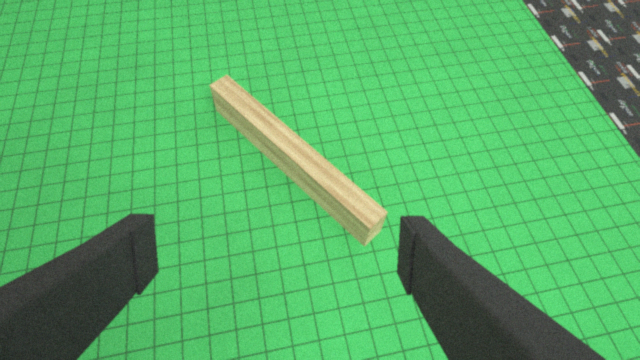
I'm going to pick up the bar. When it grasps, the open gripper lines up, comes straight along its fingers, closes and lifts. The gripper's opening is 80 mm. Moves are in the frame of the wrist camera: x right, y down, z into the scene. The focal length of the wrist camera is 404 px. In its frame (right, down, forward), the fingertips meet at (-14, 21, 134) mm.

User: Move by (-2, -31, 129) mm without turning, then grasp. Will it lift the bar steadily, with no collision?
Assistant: No.

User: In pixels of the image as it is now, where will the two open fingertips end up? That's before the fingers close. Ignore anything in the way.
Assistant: (233, 163) and (356, 164)

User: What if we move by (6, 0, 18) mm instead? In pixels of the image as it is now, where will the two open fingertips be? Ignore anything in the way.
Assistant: (192, 235) and (405, 236)

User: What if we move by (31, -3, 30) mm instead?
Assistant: (262, 223) and (458, 224)

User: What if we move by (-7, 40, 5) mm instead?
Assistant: (143, 358) and (376, 357)

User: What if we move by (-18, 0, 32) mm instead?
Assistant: (145, 231) and (340, 232)
